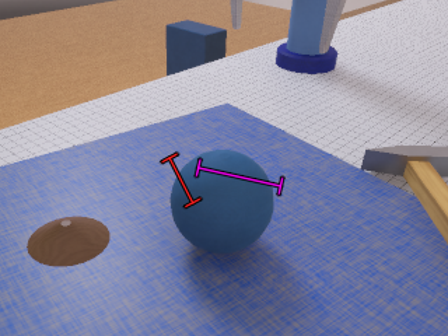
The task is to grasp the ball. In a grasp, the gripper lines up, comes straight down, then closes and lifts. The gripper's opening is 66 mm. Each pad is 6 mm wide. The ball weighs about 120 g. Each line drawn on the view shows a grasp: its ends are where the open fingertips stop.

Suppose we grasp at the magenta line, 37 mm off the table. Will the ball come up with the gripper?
No
